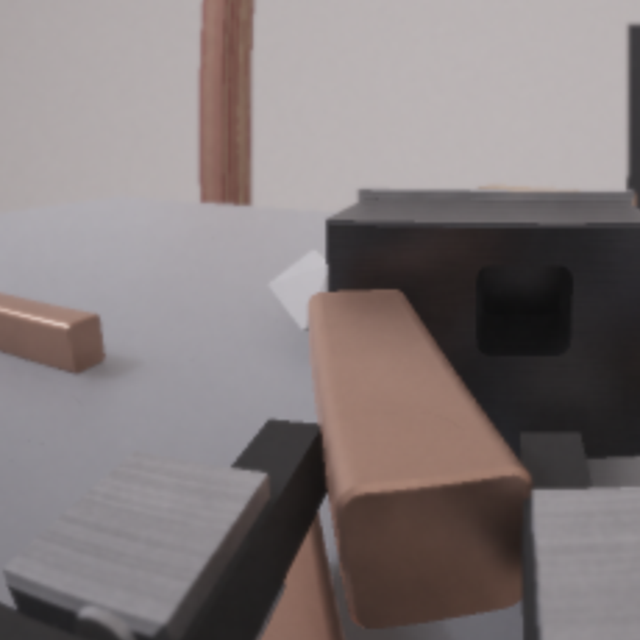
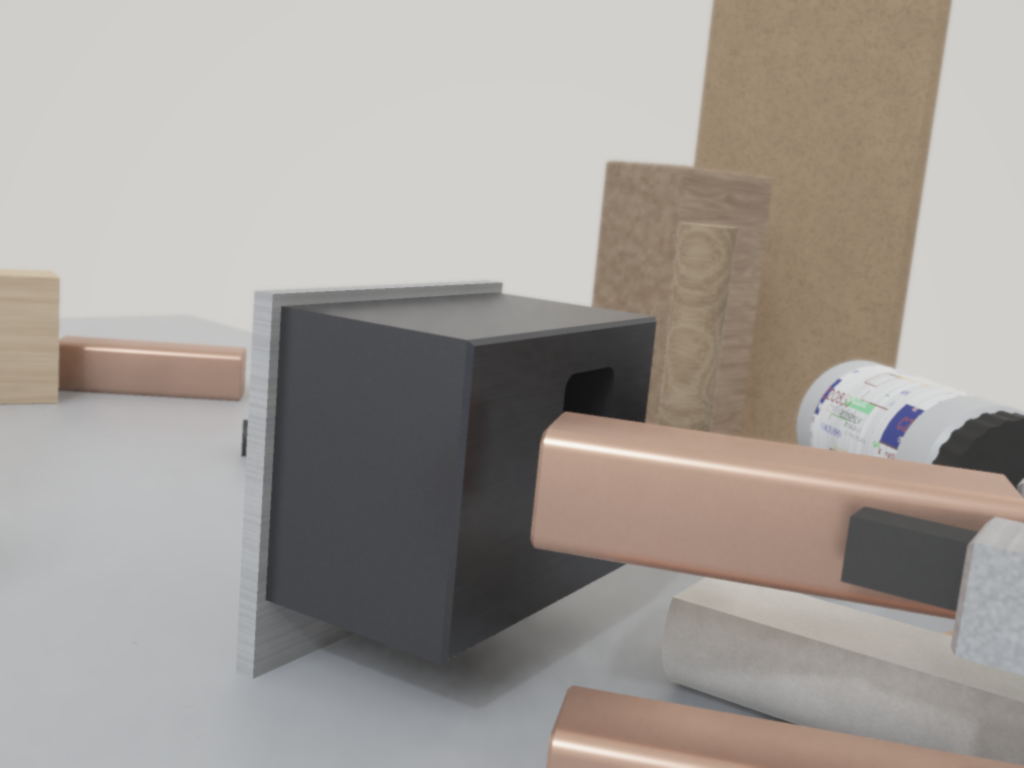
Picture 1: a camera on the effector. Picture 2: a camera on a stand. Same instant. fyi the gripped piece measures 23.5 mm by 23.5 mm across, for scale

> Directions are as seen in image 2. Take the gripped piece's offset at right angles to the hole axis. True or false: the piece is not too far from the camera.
True
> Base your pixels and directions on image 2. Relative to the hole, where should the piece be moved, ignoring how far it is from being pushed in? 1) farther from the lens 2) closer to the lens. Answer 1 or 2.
1
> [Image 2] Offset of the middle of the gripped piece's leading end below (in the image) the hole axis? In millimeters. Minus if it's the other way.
13.5
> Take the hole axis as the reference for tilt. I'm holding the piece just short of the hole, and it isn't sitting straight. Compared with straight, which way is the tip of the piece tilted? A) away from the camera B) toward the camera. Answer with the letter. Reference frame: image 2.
B
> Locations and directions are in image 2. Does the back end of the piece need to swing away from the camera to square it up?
No
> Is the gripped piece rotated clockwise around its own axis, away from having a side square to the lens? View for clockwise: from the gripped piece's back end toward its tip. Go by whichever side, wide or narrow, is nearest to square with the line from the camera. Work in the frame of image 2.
no
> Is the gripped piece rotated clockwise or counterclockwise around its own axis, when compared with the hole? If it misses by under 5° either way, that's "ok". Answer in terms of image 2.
ok
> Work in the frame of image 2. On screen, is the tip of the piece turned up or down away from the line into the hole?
down
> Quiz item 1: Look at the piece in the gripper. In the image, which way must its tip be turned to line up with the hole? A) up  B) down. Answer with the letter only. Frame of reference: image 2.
A
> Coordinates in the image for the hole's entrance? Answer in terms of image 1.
[524, 311]
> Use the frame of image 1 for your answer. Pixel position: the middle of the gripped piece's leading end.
[358, 337]
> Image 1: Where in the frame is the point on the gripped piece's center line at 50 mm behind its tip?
[391, 433]
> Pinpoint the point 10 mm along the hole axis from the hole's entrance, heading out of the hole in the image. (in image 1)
[525, 323]
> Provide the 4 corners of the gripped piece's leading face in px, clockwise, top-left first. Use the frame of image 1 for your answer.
[309, 294], [402, 290], [405, 376], [315, 381]
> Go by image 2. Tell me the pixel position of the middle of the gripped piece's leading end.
[547, 477]
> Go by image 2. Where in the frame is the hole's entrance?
[586, 421]
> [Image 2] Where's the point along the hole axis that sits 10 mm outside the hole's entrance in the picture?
[625, 429]
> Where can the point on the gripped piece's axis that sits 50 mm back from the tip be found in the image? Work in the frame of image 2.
[808, 518]
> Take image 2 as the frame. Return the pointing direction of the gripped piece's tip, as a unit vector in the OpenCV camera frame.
[-0.97, -0.14, 0.21]
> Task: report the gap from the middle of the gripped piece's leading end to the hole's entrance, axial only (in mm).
12.9 mm
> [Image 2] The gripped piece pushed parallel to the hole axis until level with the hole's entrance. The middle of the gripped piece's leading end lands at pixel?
[492, 463]
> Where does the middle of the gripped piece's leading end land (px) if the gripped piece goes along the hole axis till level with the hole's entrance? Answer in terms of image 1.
[369, 321]
